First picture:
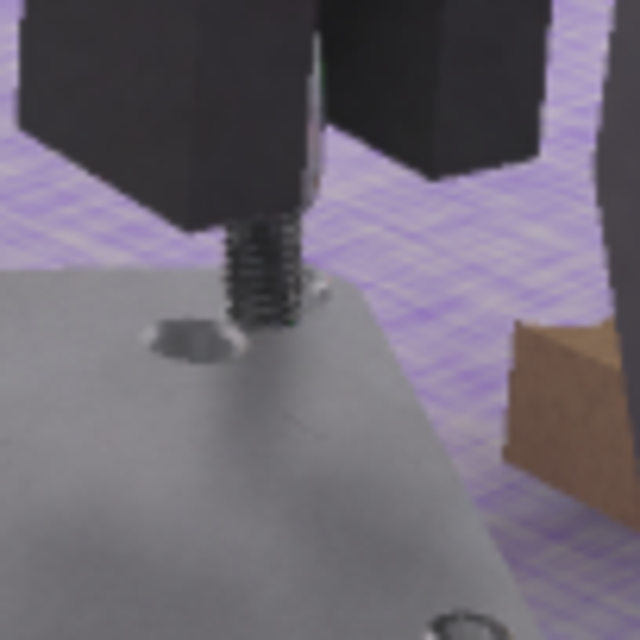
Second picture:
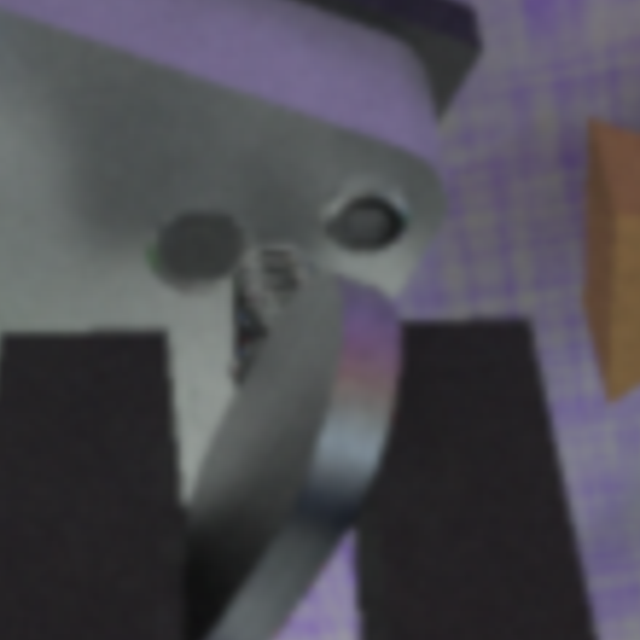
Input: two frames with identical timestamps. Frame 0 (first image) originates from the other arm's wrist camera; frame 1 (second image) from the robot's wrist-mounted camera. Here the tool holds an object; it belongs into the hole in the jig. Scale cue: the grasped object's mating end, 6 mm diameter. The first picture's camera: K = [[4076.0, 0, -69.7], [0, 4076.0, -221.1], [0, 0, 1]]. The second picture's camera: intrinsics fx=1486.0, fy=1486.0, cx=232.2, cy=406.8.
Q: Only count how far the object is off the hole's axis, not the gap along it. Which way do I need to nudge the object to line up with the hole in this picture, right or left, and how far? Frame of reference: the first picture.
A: Left, 5 mm
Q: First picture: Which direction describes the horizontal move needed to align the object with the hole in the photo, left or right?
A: Left
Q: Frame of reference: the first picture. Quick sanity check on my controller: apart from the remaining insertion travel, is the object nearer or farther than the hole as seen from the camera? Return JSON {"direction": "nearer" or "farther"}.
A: {"direction": "farther"}
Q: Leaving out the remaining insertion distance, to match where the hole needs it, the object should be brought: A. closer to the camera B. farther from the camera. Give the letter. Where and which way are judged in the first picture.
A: A
